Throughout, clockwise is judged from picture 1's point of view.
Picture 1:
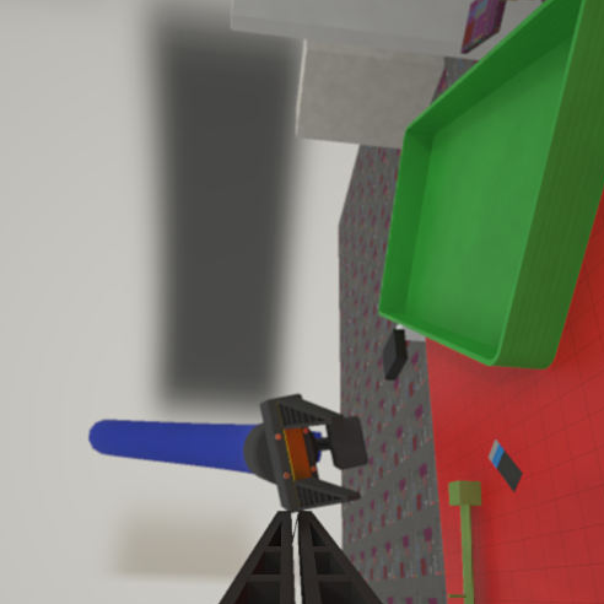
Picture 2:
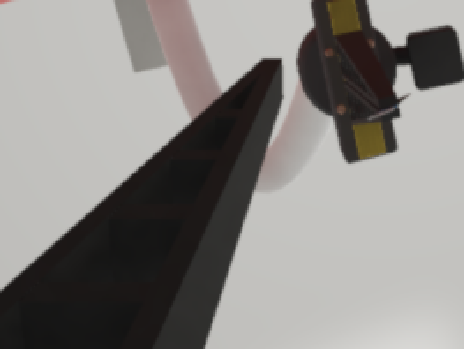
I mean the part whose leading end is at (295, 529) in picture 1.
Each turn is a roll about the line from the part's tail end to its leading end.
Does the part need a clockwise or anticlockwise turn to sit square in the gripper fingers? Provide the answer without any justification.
anticlockwise

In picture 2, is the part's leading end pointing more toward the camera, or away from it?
toward
